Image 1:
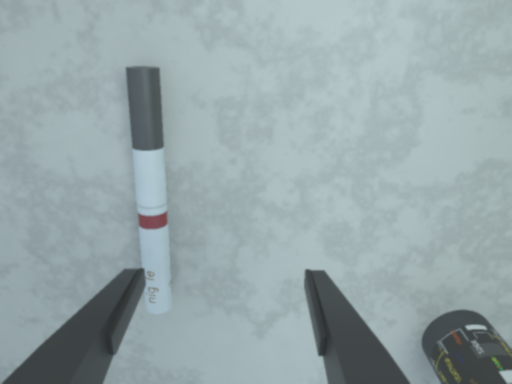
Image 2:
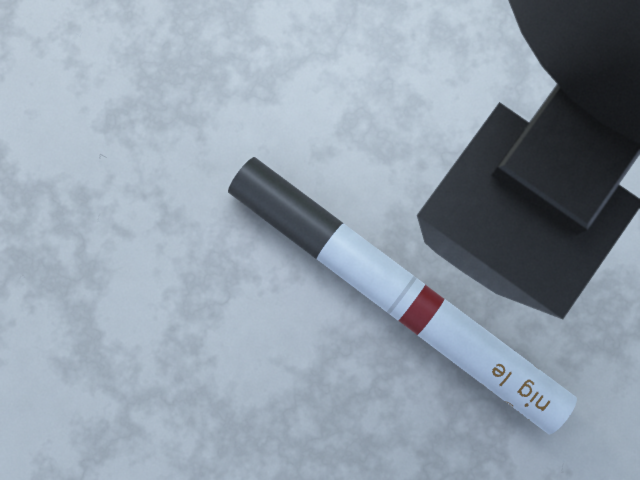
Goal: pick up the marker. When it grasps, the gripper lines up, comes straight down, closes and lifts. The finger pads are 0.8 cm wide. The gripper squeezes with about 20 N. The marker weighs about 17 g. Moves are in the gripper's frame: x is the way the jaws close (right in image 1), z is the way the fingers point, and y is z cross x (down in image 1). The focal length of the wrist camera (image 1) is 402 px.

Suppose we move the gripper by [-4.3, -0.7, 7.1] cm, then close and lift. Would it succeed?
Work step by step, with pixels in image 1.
Open fingertips: [98, 193] and [212, 194]
Their height above the table: 0.6 cm
Way in: clear.
The fingers overlap it by 1.0 cm from their tips.
Width at the pads: 1.5 cm
Once gripped, the pads press on it head-on.
Weight: about 17 g
Center of mass: [151, 199], 0.2 cm horizontally from the middle of where it's gripped
The pads can hold that.
Answer: Yes.
